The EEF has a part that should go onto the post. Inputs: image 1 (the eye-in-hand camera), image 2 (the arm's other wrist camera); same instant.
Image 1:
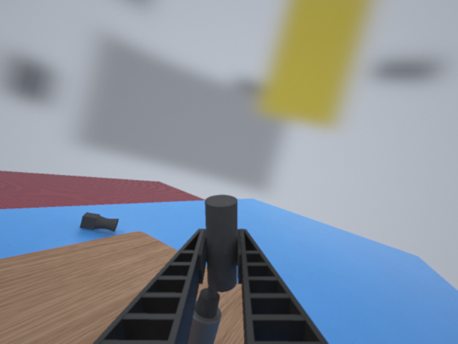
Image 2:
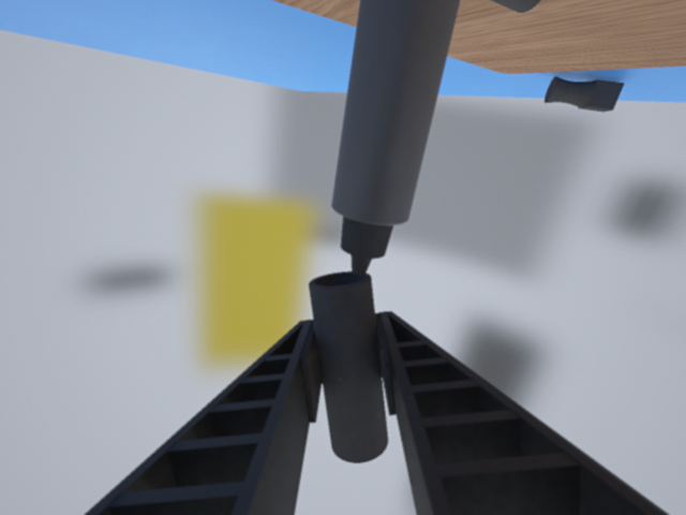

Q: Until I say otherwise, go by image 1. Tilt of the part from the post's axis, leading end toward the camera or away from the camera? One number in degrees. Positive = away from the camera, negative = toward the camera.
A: +13
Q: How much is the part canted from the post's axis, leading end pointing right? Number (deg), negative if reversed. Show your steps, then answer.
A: Leading end at [222, 281]
30 mm back along its center line: [221, 231]
If it were straight, that would be at [237, 229]
The difference has a component of 13.9 px left
At about 1.9 px/mm, that's 13.9 / 1.9 = 7.3 mm
Its tail end leans asin(7.3 / 30) = 14° that way, so its leading end points right
So: +14
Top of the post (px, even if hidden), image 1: [213, 284]
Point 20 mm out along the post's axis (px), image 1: [222, 249]
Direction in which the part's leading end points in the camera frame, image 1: [0.00, 0.97, 0.25]
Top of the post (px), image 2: [358, 271]
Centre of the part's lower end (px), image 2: [339, 278]
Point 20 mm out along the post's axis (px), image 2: [346, 337]
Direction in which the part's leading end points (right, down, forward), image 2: [-0.12, -0.98, -0.19]
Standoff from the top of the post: 2.7 mm
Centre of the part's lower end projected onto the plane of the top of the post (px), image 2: [341, 269]
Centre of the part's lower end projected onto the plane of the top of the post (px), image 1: [220, 286]
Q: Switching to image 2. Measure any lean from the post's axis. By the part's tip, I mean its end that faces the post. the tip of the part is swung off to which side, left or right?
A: left
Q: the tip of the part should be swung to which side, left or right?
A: right
